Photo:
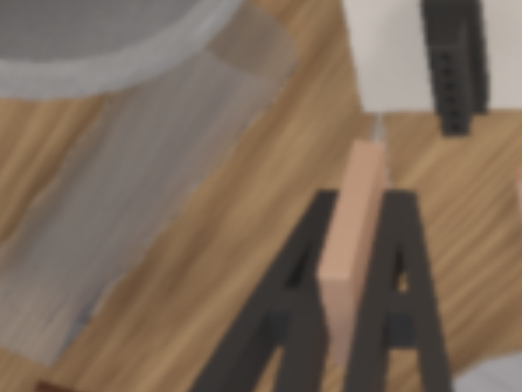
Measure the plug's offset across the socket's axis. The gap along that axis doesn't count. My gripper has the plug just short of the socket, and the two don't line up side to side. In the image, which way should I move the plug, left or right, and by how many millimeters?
Right, 7.5 mm
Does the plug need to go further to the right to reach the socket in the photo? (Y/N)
Y
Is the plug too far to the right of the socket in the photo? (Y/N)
N
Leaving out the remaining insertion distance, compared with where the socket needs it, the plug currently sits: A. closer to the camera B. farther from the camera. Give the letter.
B
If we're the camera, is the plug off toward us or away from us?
away from us
